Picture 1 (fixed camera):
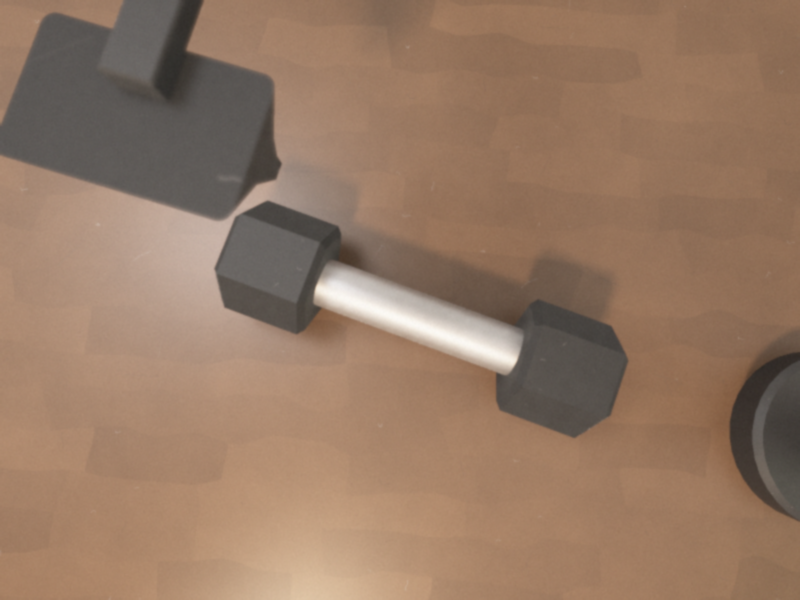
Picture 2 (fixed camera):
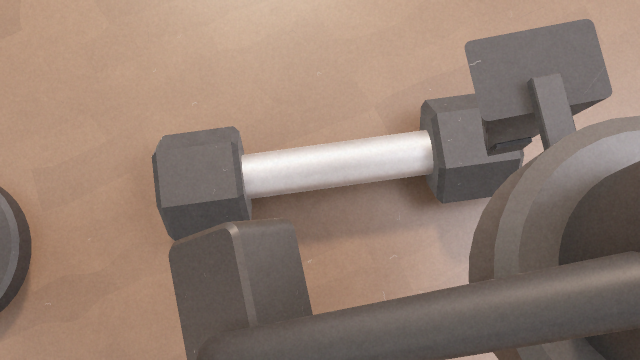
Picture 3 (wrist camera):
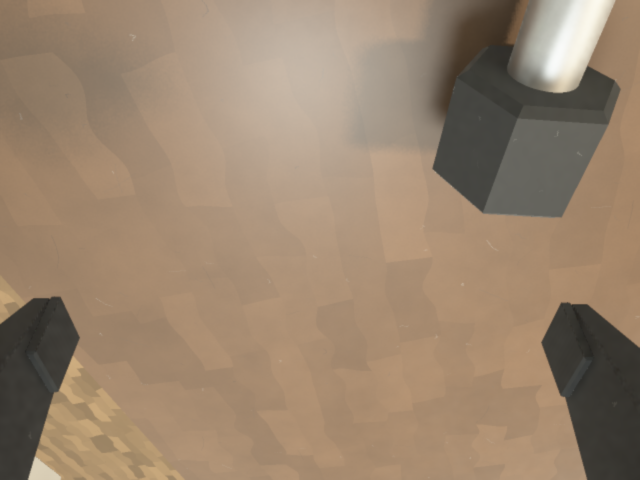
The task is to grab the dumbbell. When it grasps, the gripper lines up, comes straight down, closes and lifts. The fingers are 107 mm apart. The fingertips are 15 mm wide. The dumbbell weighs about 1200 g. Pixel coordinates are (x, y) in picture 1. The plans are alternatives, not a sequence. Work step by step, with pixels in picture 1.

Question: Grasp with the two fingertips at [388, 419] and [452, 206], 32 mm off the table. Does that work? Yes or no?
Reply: Way in: clear.
The fingers overlap it by 5 mm from their tips.
They meet a corner or a slope.
That's too steep for friction to hold.
Answer: No

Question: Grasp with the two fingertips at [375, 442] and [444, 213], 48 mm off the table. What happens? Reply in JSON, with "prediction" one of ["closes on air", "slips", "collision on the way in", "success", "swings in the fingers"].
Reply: Way in: clear.
Between the pads: nothing. They close 10 mm short of it.
Answer: {"prediction": "closes on air"}
